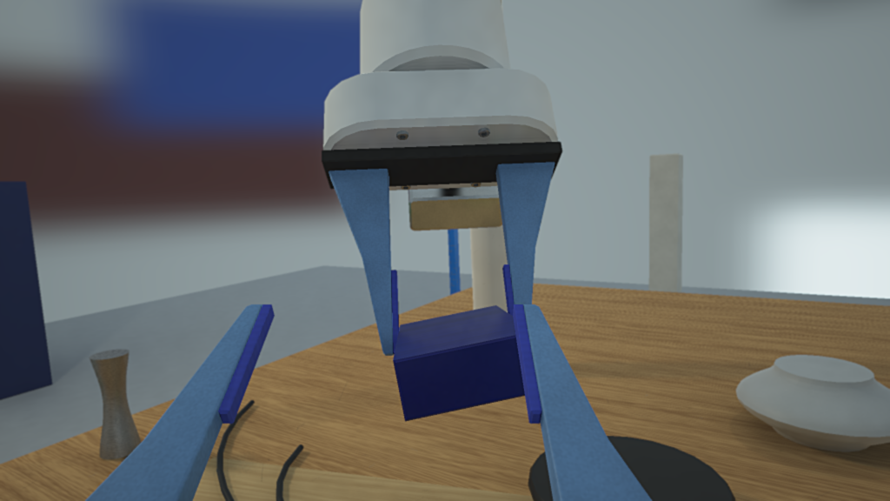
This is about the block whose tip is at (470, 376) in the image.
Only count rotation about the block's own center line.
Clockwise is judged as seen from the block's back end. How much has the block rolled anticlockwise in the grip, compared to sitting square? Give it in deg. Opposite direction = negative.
-8

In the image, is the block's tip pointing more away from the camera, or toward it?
Toward
